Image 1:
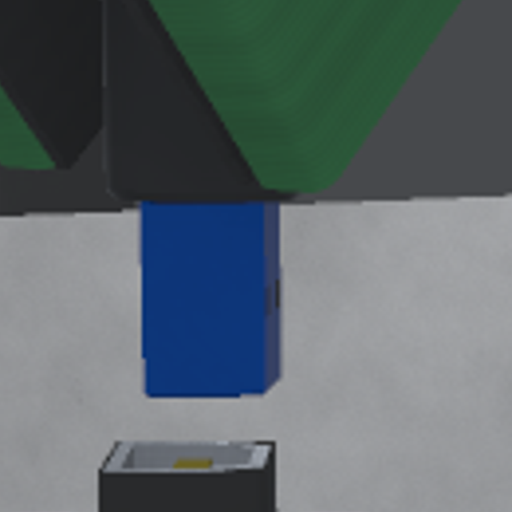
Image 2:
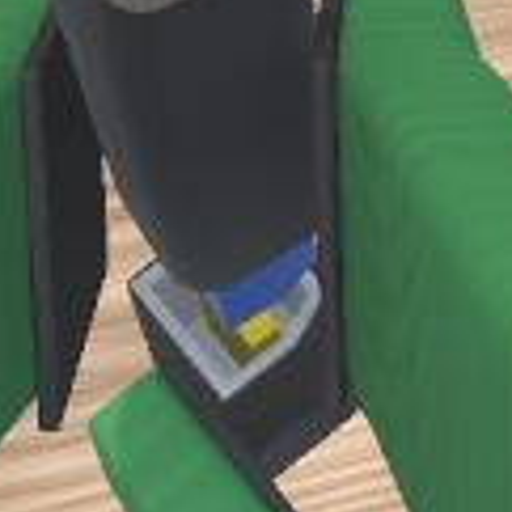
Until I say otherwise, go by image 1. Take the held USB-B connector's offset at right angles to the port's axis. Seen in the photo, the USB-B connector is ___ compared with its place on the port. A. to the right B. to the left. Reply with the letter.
A
